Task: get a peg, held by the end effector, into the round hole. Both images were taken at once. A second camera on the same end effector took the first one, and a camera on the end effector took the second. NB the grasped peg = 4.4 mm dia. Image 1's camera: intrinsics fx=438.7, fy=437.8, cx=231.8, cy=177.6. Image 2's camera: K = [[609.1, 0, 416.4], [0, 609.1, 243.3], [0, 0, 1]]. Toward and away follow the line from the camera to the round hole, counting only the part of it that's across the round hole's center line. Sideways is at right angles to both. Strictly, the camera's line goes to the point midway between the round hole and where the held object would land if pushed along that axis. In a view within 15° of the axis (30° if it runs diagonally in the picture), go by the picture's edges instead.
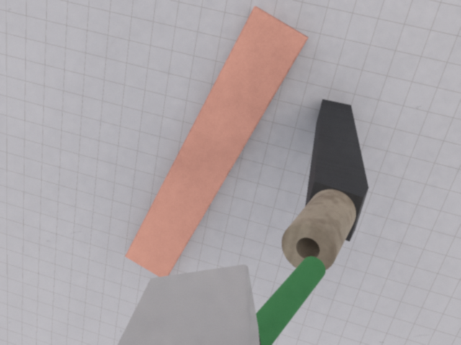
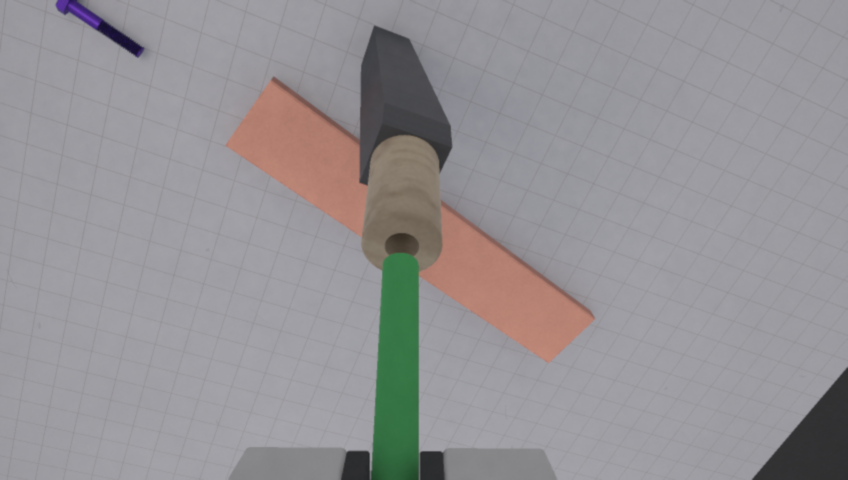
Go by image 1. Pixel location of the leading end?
(313, 267)

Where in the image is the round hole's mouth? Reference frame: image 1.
(307, 248)

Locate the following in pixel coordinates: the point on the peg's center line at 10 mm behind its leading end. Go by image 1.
(290, 296)

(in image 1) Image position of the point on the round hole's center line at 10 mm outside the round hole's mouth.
(291, 273)

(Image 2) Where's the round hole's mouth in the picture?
(401, 246)

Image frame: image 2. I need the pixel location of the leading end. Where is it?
(400, 265)

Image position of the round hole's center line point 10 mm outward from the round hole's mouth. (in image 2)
(400, 298)

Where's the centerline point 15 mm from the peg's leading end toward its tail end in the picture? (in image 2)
(397, 371)

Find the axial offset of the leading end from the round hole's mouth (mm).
7.5

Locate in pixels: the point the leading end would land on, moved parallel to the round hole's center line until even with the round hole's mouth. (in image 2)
(402, 227)

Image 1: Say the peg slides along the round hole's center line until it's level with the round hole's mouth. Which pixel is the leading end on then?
(324, 249)

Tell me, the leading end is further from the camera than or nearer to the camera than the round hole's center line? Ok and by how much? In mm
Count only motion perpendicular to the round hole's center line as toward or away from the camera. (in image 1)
1.8 mm nearer

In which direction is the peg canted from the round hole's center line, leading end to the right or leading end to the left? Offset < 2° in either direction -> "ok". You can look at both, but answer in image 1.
right

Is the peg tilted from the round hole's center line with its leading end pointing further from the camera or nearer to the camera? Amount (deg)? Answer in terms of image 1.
4° nearer

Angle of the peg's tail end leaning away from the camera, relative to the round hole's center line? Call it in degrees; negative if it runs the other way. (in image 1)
4
